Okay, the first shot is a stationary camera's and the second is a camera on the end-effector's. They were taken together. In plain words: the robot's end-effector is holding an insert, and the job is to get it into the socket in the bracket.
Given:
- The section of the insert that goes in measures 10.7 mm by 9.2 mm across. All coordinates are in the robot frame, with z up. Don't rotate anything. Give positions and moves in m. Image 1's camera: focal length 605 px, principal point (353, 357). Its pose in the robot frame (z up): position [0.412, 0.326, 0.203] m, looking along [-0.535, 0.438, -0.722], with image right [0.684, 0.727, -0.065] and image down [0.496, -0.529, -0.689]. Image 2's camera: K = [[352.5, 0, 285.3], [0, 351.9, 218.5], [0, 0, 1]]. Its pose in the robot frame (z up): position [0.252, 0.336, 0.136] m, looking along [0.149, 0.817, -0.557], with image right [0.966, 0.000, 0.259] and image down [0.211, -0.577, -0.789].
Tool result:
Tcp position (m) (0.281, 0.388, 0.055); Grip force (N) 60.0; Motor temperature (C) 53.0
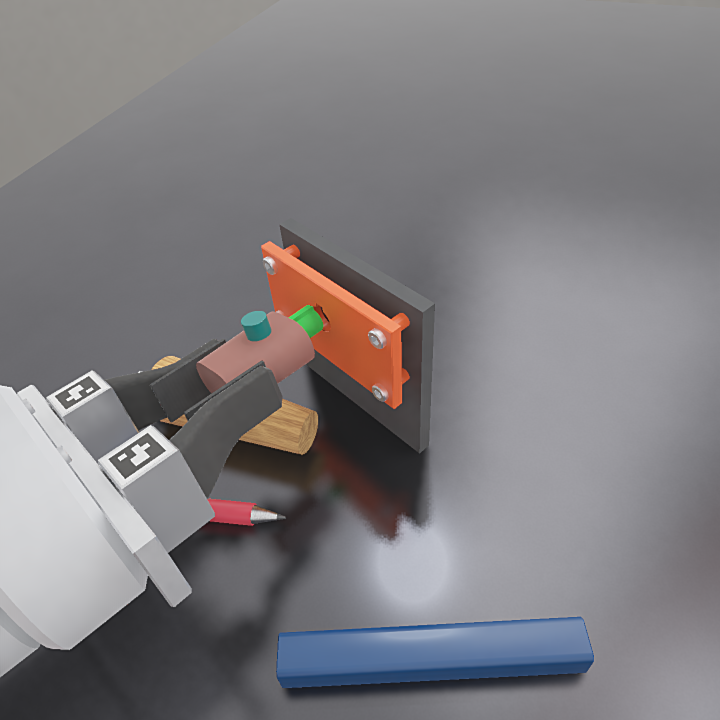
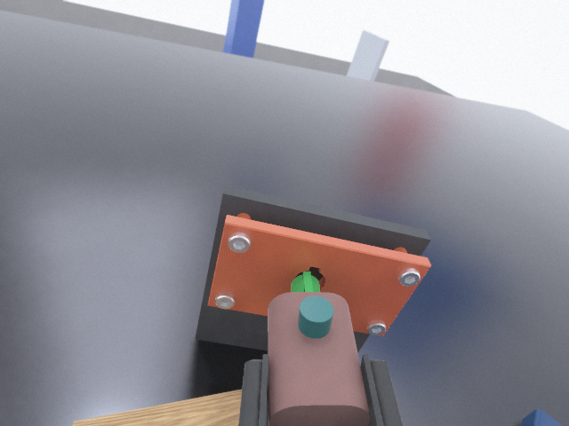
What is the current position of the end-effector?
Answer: (0.281, 0.388, 0.055)
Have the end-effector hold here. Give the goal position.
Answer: (0.281, 0.388, 0.055)
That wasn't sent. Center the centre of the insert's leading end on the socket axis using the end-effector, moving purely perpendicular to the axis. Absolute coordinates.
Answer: (0.283, 0.388, 0.055)
